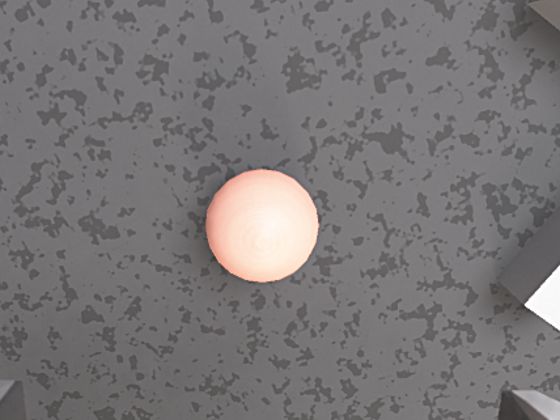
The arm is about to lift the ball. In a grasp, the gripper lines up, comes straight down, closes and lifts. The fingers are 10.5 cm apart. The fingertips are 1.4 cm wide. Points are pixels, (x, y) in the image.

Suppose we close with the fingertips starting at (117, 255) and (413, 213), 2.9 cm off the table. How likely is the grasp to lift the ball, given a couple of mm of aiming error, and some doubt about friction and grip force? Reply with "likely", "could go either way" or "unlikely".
could go either way
